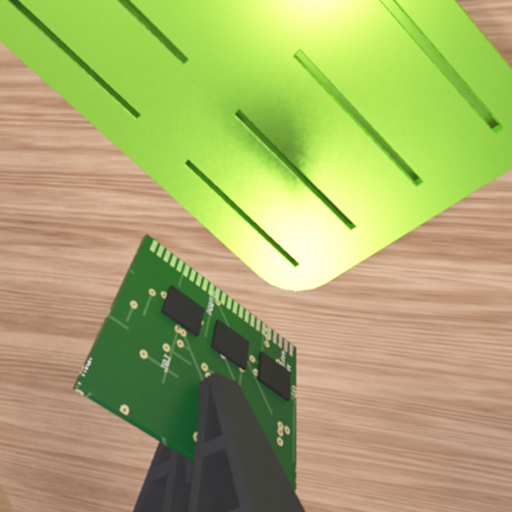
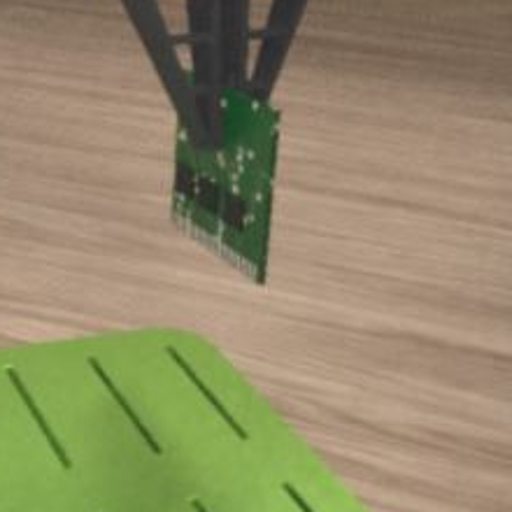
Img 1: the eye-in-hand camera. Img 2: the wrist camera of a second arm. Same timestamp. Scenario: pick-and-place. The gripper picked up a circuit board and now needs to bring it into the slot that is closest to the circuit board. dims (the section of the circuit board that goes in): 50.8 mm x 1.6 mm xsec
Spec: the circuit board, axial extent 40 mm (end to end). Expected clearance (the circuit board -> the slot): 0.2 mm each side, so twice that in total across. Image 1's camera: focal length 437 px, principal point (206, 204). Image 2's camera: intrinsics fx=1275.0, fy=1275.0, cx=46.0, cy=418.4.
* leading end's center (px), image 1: (224, 294)
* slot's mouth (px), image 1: (243, 215)
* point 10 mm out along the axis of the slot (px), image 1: (238, 231)
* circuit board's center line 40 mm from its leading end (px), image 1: (193, 458)
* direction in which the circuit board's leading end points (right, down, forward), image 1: [0.17, -0.55, 0.82]
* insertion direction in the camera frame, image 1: [0.22, -0.48, 0.85]
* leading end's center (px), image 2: (214, 252)
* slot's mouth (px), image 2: (203, 388)
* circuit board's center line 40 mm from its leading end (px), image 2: (226, 89)
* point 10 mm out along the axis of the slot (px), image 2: (207, 355)
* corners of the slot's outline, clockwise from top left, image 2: (163, 345), (169, 344), (249, 437), (242, 438)
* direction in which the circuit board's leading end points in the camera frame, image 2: [-0.01, 0.90, 0.43]
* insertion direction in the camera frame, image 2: [-0.02, 0.85, 0.52]
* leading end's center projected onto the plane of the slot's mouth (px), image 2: (201, 386)
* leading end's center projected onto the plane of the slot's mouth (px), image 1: (246, 218)
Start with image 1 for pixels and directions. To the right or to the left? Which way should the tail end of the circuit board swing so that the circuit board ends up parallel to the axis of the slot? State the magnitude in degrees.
left, 4°
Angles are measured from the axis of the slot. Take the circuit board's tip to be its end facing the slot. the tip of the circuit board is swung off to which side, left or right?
left
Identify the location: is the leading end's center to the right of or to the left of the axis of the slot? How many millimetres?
right, 1.0 mm
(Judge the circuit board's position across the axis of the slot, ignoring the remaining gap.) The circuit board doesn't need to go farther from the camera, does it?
No, it doesn't.
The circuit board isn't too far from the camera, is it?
Yes, it is.
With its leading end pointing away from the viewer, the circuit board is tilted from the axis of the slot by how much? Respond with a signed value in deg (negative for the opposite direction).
-4
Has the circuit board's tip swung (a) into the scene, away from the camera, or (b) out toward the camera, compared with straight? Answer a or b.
b
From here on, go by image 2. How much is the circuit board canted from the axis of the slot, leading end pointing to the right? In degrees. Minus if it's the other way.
1
